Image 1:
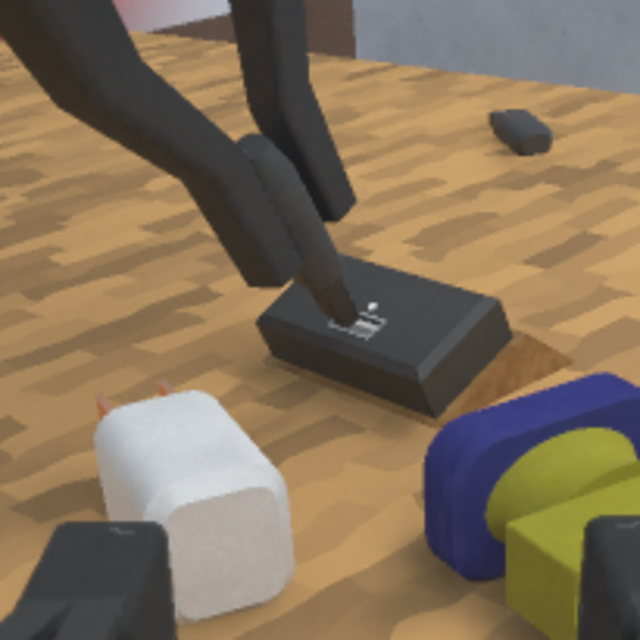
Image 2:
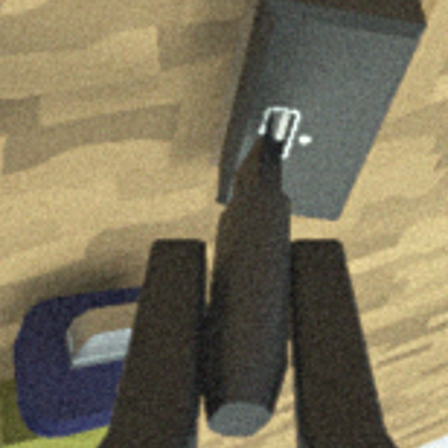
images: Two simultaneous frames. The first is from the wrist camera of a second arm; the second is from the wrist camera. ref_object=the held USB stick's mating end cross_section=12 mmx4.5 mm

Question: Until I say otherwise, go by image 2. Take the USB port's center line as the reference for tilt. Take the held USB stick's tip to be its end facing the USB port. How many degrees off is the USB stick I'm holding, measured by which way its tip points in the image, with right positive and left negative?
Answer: 2°
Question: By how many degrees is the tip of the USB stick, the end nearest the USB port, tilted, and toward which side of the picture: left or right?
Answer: 2° to the right
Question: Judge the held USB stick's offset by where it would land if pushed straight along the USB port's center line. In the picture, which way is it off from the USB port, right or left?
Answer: left
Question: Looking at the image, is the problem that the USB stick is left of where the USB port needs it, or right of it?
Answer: It's left of it.
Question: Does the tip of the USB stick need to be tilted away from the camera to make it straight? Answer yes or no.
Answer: no
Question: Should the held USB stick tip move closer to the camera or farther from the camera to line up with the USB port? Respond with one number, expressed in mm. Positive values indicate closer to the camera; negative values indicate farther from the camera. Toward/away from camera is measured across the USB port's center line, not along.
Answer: 0.1
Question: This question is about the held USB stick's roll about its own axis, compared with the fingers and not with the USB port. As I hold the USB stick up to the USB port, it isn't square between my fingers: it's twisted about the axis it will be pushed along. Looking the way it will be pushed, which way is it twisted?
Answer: Clockwise
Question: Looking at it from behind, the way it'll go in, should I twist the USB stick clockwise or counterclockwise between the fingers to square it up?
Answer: counterclockwise
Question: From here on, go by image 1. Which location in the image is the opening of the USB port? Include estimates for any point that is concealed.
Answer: (357,323)
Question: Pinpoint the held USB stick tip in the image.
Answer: (341,314)
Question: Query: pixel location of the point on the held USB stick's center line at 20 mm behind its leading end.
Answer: (302,243)
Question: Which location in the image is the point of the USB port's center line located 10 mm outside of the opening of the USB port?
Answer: (341,288)
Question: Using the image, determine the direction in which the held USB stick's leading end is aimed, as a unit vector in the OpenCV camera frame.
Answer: [0.40, 0.58, 0.71]
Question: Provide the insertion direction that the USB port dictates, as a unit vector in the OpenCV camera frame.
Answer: [0.35, 0.60, 0.72]
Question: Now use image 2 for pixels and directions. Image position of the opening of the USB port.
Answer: (276,134)
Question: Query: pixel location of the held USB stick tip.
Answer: (258,156)
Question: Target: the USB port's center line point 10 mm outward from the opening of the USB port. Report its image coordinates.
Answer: (276,176)
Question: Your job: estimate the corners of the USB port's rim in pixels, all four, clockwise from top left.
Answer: (269,108), (297,113), (282,157), (256,153)
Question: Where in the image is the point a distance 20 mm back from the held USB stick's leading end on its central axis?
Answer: (251,252)
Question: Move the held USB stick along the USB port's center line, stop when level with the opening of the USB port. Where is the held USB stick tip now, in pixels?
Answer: (259,133)
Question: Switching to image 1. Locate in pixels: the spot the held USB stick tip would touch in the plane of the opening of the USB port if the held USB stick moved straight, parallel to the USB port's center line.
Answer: (349,333)
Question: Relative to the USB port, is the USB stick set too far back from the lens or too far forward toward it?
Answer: Too far forward toward the lens, 2.3 mm.
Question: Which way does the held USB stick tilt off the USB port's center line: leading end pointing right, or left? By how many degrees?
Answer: 3° right
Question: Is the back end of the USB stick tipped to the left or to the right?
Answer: left
